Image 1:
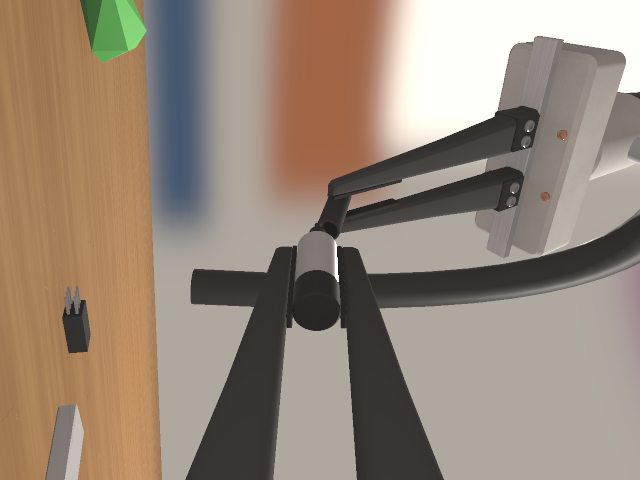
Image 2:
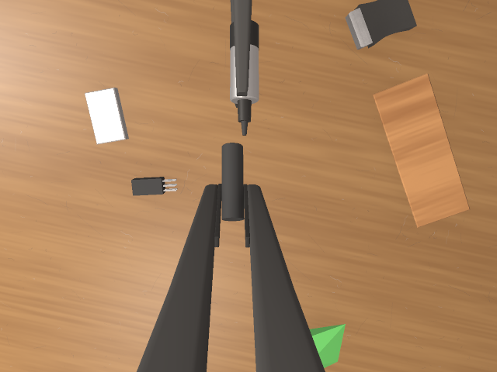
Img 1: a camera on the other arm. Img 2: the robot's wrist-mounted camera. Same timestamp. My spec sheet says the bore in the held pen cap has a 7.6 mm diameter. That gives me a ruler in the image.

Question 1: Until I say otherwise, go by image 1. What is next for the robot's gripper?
Swing the held pen cap's rear end 11 degrees left, pivoting on its leading end. Shift the held pen cap 0.39 cm left and 0.57 cm towards the camera. Then guide it straight on.
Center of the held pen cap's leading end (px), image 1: (327,230)
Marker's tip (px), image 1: (317,224)
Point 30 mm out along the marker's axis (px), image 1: (317,190)
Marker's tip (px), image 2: (244,135)
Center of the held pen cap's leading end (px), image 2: (232,146)
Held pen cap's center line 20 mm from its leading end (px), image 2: (232,189)
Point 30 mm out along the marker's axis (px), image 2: (244,200)
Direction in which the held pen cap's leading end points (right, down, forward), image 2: [-0.01, -0.97, 0.26]
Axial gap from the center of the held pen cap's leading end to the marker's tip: 0.58 cm
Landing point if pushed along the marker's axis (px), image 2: (232,133)
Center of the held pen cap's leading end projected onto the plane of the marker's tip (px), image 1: (327,238)
